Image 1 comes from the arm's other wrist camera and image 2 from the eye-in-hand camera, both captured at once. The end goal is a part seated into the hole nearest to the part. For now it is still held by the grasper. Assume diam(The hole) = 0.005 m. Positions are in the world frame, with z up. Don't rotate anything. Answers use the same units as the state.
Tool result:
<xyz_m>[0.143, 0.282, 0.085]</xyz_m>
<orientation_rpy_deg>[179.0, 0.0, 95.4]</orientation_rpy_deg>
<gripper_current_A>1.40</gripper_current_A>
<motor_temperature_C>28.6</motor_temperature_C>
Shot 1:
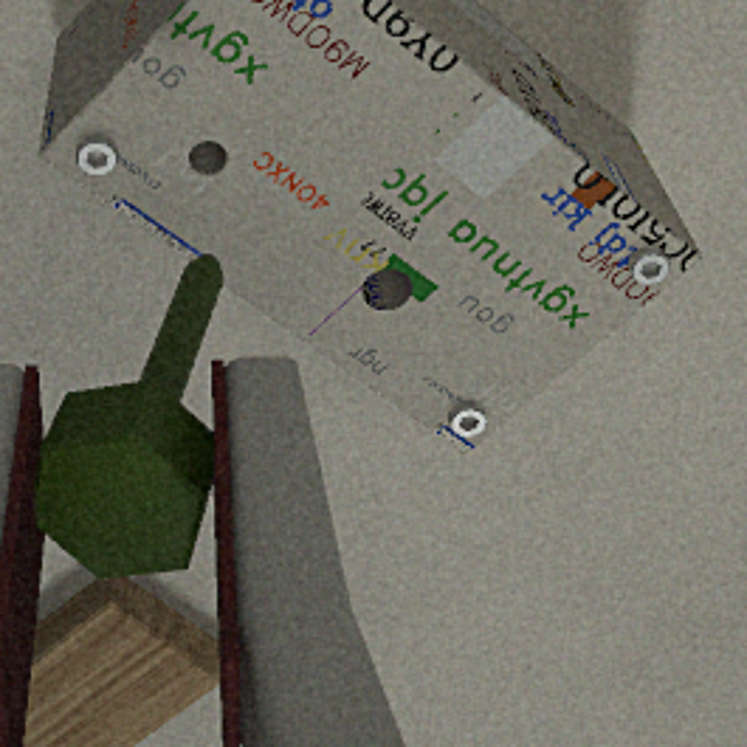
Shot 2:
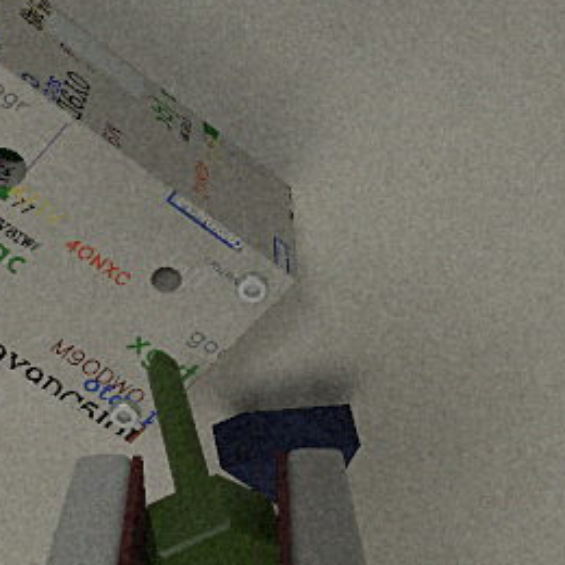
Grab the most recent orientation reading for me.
[179.0, 0.0, 95.4]

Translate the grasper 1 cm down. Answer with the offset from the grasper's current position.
[0.000, 0.000, -0.010]

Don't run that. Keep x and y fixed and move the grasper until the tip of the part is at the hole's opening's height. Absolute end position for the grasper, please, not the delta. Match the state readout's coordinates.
[0.143, 0.282, 0.063]
